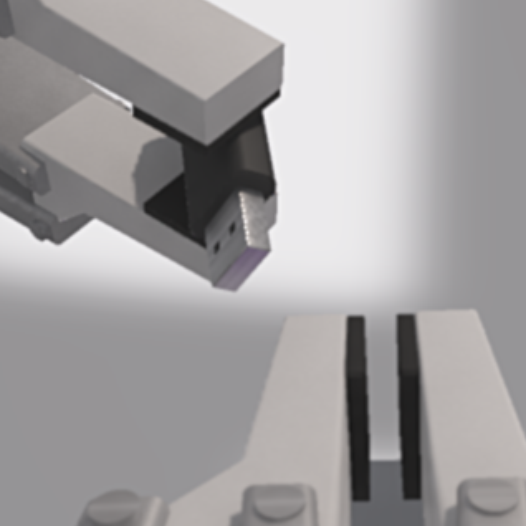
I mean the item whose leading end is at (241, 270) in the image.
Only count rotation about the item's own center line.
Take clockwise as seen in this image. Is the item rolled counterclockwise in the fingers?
no

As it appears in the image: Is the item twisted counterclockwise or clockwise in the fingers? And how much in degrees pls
27.6 degrees clockwise
